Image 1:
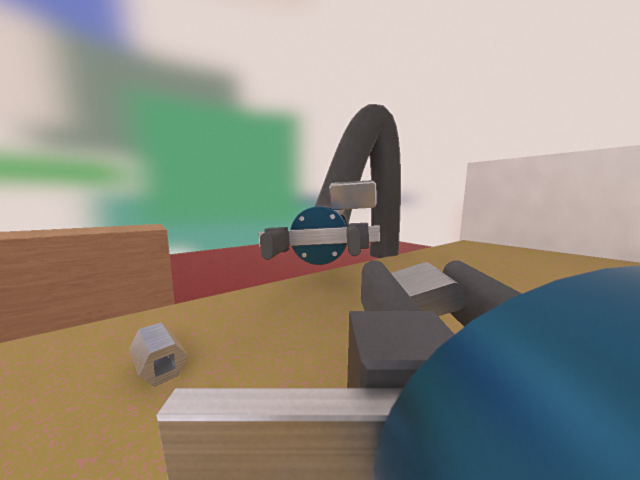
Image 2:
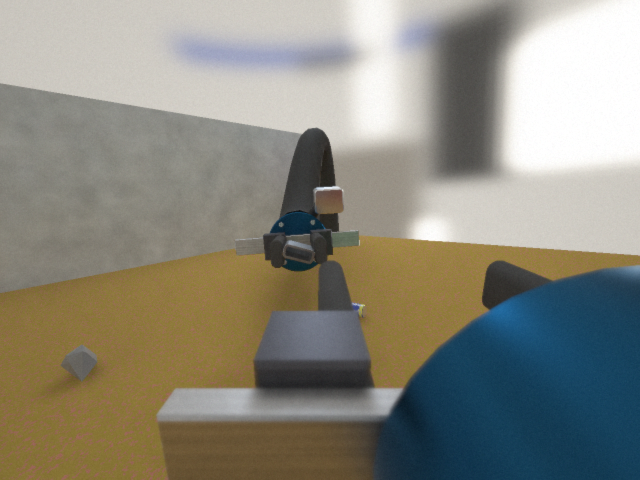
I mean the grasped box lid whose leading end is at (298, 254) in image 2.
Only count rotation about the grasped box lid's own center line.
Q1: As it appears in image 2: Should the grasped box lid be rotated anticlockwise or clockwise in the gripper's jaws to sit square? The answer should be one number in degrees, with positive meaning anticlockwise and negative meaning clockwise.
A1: +19.4
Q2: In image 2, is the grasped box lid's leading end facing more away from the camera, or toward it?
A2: toward
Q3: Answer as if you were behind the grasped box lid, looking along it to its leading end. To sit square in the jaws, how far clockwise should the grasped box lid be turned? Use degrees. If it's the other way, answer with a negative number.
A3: +19.4
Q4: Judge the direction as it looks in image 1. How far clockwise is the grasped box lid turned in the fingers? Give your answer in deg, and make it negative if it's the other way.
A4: -19.4
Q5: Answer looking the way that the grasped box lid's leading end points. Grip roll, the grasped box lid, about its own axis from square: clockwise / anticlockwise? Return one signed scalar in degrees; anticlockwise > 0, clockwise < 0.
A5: +19.4
